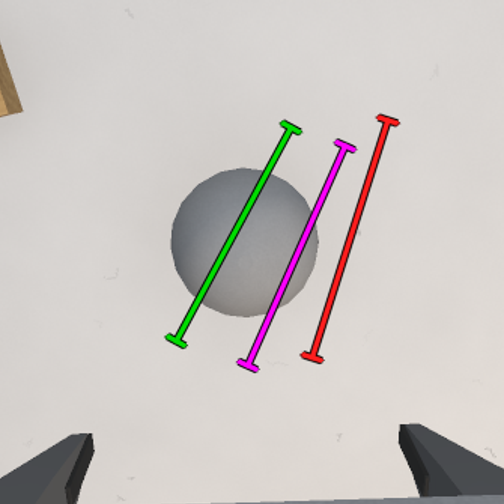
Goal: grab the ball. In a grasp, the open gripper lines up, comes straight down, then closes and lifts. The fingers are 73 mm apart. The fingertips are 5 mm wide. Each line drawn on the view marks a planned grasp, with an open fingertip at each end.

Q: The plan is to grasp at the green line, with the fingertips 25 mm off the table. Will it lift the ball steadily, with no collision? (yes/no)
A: yes
